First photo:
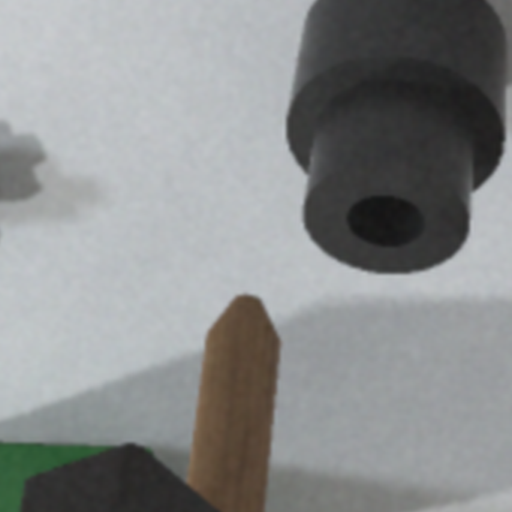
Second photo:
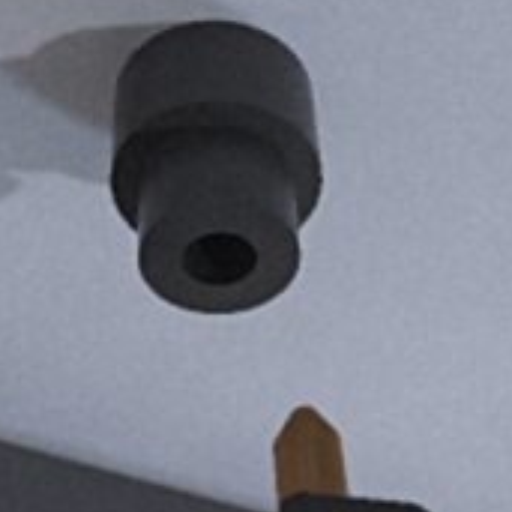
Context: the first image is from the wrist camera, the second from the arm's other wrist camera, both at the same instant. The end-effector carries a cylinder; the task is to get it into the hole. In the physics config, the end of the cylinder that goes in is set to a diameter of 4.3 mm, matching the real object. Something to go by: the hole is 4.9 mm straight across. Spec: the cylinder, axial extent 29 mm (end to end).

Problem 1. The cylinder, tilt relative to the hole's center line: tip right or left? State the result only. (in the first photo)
Left
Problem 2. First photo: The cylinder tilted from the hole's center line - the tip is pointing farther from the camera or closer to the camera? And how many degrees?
Closer, 5°
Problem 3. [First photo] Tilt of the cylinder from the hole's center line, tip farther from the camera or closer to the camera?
Closer
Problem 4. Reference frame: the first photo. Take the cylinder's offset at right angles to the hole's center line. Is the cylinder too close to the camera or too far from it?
Too close
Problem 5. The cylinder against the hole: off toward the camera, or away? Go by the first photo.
toward the camera
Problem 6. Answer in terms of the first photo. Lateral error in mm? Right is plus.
-7 mm
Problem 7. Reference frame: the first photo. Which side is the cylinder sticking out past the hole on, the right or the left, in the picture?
left
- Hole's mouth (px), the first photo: [385, 221]
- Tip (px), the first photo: [247, 302]
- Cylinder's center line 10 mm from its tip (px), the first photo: [229, 459]
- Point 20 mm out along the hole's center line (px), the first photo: [352, 506]
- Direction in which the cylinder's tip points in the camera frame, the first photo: [0.10, -0.79, 0.60]
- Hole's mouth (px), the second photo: [219, 259]
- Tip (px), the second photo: [304, 415]
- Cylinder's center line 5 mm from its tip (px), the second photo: [310, 476]
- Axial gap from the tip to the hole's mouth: 8 mm
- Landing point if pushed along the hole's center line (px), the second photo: [295, 315]
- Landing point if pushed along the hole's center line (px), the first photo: [268, 192]
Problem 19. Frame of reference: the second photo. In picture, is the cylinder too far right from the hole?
Yes
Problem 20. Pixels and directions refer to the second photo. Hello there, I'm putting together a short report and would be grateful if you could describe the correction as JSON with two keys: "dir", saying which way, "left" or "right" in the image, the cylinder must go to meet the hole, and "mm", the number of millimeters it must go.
{"dir": "left", "mm": 5}
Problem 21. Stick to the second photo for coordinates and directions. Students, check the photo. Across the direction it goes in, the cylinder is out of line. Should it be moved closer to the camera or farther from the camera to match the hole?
Closer
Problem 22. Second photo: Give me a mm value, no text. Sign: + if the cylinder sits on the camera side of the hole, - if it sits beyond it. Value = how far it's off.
-6
